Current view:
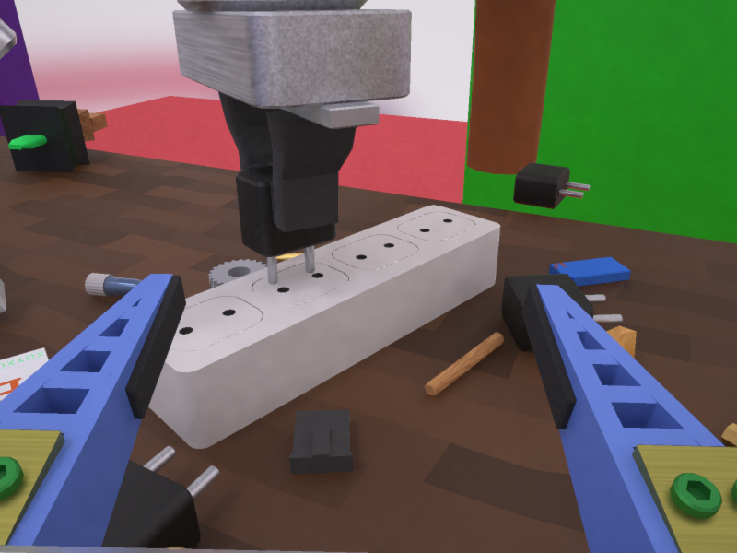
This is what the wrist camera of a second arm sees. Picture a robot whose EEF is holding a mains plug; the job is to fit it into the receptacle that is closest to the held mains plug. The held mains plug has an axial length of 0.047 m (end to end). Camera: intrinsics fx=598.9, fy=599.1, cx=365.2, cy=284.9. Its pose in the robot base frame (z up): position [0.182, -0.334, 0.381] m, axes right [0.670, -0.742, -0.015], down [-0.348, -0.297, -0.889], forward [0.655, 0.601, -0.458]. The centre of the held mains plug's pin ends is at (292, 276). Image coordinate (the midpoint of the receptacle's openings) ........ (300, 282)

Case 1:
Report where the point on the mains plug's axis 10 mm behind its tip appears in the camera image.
(290, 255)
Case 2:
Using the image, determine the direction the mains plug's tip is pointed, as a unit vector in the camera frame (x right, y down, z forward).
[0.01, 0.90, 0.43]
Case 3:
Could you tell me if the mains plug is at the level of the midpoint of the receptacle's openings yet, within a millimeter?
Yes
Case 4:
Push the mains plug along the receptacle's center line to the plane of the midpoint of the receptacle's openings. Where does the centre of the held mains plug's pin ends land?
(292, 277)
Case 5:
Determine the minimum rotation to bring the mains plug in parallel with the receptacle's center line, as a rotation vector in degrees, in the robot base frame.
[1, -2, 0]
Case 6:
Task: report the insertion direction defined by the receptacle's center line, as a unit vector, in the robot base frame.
[0.00, 0.00, -1.00]
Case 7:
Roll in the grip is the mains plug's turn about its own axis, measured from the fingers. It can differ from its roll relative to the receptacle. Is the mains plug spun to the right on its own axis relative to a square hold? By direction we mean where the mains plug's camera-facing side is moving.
Yes
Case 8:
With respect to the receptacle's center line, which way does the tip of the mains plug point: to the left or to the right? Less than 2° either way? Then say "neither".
neither
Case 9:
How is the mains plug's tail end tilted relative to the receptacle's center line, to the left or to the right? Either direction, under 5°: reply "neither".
neither
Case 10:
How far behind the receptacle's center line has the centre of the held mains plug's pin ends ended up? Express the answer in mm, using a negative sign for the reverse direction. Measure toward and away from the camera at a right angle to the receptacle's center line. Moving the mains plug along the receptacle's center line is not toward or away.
5.1
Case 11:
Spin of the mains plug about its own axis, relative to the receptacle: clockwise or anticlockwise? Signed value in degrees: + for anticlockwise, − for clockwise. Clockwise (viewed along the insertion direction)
-7
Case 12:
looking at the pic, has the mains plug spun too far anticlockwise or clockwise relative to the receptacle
clockwise
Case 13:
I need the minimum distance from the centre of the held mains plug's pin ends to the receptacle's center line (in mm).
6.2
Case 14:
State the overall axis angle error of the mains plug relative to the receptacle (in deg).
2
